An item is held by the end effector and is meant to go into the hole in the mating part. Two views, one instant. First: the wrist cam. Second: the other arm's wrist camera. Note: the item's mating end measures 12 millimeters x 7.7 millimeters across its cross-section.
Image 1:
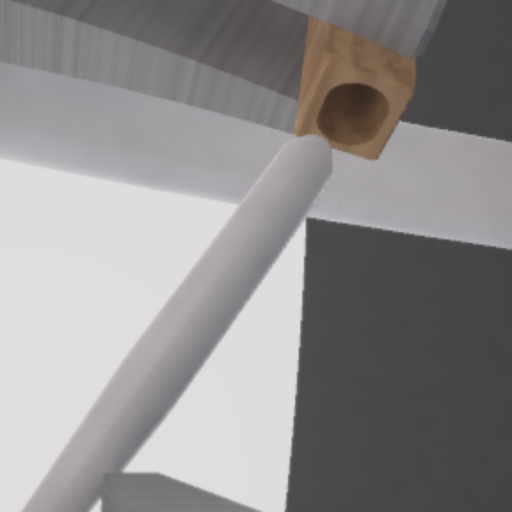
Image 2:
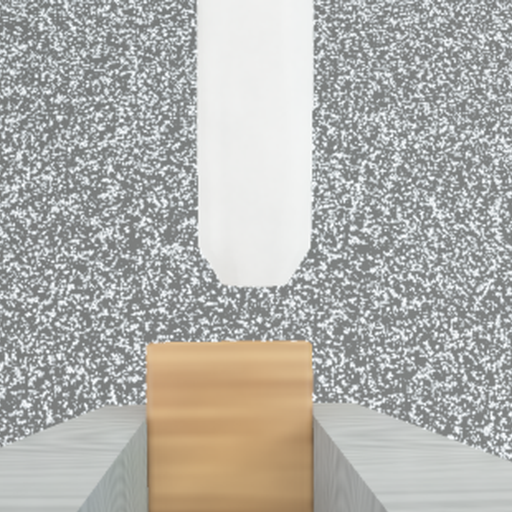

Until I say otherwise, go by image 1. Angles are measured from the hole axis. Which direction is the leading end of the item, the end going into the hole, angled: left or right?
right

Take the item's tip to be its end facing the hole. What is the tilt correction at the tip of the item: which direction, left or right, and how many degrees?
Left, 20°

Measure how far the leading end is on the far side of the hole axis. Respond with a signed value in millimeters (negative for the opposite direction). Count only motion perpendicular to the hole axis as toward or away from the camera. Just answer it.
1.8

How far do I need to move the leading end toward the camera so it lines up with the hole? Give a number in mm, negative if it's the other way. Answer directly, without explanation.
1.8

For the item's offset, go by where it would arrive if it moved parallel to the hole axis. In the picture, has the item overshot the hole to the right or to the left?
It has overshot to the left.

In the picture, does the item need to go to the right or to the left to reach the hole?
It needs to go to the right.

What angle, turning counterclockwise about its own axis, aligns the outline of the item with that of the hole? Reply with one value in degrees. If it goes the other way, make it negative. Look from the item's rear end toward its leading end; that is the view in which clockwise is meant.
0

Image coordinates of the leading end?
(315, 153)

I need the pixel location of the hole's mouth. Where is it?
(352, 115)

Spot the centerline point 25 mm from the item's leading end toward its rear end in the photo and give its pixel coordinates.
(229, 273)

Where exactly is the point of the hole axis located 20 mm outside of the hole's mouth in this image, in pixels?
(341, 226)

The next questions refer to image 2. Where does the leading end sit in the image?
(254, 282)

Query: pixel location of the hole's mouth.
(229, 347)

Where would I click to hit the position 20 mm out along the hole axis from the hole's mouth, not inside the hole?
(227, 178)

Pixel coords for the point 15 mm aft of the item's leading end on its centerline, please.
(254, 144)

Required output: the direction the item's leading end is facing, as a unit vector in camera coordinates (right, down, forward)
[0.00, 0.93, 0.36]

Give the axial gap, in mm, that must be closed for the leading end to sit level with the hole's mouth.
6.7 mm

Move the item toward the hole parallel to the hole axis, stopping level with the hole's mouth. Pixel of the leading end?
(255, 343)

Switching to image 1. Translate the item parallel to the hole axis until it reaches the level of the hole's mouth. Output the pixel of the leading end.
(319, 118)

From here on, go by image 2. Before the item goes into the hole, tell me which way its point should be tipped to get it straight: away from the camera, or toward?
Toward

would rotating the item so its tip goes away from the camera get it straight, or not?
no

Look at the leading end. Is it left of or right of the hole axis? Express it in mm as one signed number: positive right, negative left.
2.9

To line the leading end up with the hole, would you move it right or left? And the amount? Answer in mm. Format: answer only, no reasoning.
left, 2.9 mm
